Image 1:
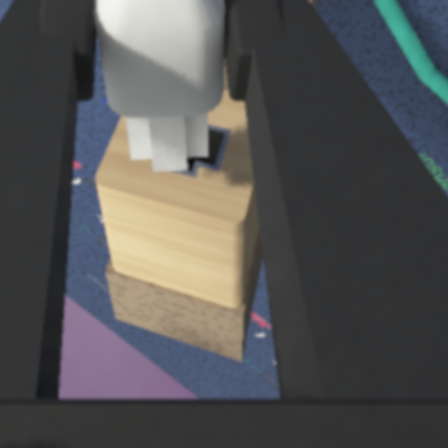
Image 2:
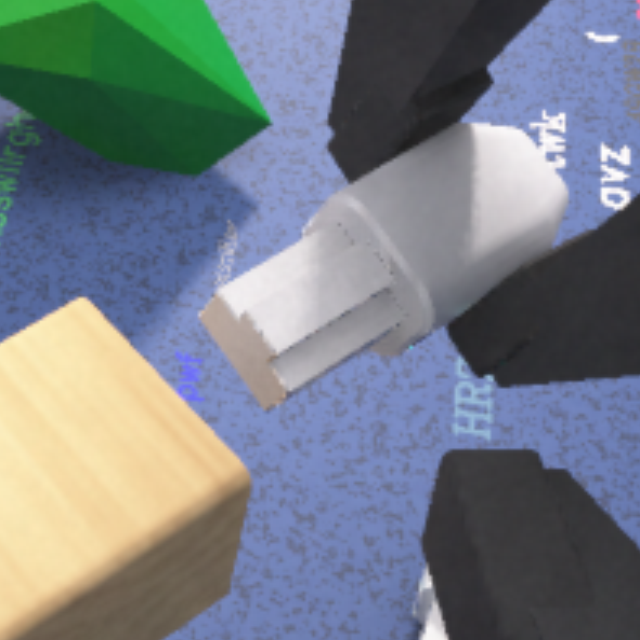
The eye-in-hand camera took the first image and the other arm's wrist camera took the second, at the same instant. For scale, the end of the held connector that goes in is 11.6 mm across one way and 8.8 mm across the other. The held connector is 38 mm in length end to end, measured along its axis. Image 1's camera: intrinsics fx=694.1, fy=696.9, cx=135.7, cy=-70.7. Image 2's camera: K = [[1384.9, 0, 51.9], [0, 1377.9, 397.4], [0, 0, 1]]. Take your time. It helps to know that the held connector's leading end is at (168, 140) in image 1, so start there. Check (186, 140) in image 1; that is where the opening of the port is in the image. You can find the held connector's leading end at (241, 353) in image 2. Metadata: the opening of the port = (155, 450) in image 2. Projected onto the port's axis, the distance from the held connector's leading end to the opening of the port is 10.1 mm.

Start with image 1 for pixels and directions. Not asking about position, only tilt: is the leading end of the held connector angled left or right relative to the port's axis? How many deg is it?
left, 0.4 deg
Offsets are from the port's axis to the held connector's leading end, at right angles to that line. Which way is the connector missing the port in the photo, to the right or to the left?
It's missing it to the left.
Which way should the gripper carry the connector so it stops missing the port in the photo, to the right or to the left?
It should carry it to the right.
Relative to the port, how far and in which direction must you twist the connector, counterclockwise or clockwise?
Twist it 19.3° clockwise.
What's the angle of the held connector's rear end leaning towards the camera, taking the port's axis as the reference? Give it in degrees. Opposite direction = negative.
0.1
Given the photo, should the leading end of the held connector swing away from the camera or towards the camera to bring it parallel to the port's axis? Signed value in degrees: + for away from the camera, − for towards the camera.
-0.1
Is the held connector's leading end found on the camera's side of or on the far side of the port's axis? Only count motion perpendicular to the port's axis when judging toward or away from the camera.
camera's side
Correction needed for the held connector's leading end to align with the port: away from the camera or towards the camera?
away
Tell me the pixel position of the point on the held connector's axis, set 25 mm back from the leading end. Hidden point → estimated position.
(160, 26)
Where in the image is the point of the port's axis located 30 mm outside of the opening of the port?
(179, 15)
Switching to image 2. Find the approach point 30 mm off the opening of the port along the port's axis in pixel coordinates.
(383, 304)
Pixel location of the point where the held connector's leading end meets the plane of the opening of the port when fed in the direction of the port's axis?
(157, 405)
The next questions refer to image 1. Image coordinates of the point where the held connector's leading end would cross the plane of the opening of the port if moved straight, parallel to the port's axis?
(172, 177)
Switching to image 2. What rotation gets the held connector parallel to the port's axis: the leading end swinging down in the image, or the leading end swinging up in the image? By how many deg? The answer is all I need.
down, 0.4 deg
